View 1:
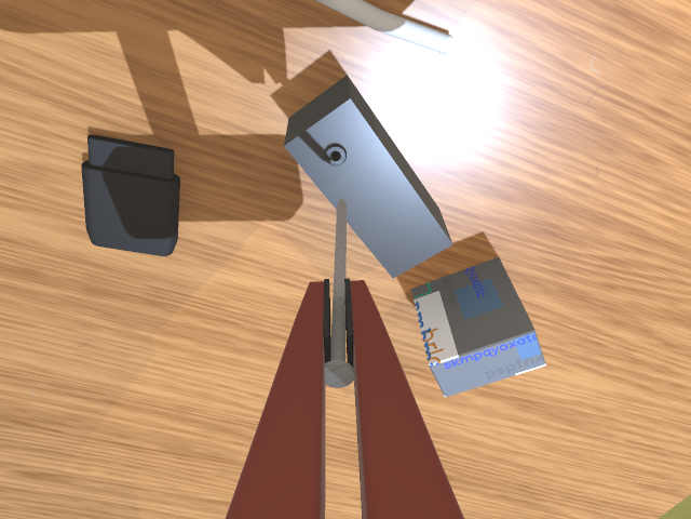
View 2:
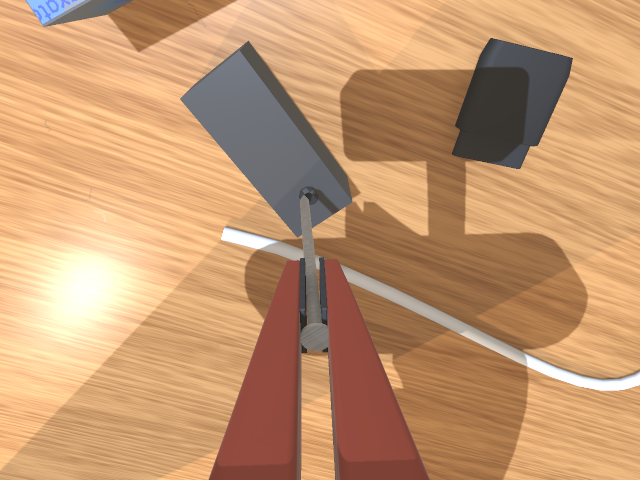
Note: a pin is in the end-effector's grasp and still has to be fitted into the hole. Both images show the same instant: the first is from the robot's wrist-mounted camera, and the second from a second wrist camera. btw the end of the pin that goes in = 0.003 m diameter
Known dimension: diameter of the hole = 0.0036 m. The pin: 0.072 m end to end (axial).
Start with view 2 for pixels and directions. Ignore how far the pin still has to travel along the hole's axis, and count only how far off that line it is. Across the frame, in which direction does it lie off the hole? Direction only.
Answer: left
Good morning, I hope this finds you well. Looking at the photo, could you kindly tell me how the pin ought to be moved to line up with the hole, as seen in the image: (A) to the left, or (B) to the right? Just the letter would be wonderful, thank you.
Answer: B
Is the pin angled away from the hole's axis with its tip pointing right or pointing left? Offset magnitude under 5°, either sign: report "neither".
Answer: neither
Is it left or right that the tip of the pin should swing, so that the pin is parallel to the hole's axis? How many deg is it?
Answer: 2° right
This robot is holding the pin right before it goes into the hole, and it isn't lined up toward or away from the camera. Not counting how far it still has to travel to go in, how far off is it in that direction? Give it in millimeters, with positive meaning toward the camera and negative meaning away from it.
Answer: +7.2 mm
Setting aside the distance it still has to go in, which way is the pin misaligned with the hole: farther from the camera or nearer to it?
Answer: Nearer
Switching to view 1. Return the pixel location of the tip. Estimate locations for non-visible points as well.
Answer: (342, 198)
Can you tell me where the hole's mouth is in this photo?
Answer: (335, 156)
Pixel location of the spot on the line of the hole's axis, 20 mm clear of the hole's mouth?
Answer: (336, 184)
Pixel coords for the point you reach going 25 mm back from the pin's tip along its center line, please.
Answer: (340, 242)
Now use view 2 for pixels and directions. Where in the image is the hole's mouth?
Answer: (308, 197)
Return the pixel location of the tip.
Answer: (303, 195)
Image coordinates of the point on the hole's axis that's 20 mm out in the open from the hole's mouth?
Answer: (309, 221)
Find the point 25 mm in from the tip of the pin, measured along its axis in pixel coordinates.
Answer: (307, 230)
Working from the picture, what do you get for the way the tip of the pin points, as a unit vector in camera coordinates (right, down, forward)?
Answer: [-0.07, -0.48, 0.87]
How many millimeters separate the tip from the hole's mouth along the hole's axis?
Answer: 15.2 mm
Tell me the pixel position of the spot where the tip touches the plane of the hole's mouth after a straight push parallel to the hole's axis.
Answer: (303, 178)
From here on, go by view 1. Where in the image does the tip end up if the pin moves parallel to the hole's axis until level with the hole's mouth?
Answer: (340, 176)
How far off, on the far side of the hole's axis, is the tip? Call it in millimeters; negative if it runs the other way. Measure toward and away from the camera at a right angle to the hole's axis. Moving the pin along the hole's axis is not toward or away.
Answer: 7.3
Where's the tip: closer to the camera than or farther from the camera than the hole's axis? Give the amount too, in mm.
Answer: 7.3 mm farther
